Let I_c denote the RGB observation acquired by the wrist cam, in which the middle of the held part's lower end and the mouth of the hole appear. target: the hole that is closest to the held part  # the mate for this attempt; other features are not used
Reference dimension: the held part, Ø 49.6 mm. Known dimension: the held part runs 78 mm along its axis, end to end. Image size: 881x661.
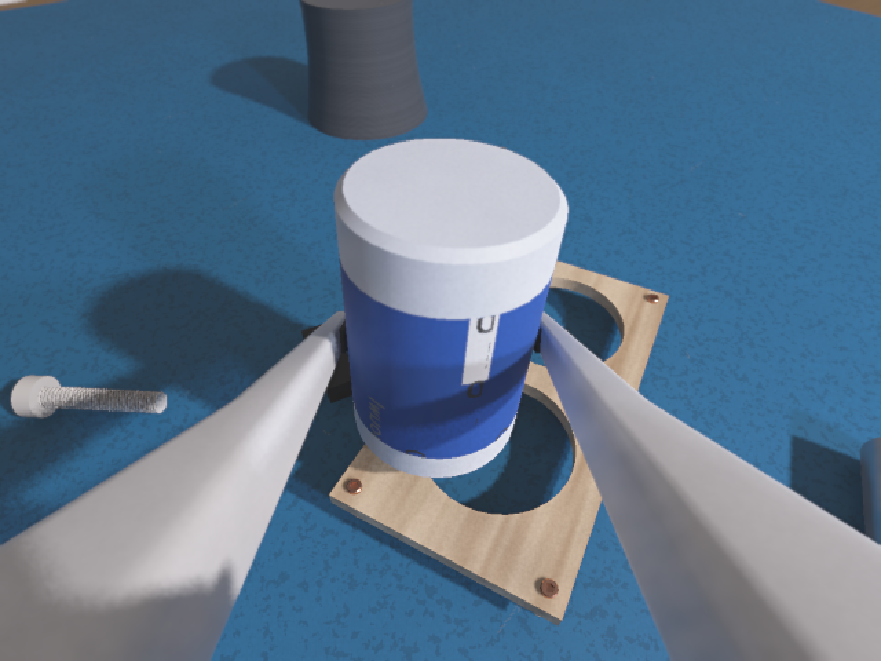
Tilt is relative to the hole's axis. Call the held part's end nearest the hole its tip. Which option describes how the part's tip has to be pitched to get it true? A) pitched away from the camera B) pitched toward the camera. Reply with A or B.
A

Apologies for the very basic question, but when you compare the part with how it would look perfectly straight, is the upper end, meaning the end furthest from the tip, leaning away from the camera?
Yes

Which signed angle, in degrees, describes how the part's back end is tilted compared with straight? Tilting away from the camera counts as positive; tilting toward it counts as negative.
+3°

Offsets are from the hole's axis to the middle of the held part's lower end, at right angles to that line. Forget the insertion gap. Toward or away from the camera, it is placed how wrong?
Too far away from the camera

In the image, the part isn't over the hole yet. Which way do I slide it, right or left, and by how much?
Right, 20.5 mm

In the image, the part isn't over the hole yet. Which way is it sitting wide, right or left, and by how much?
Left, 20.5 mm

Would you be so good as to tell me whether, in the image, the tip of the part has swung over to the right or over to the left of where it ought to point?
It has swung 3° over to the left.

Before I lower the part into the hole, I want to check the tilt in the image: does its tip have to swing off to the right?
Yes
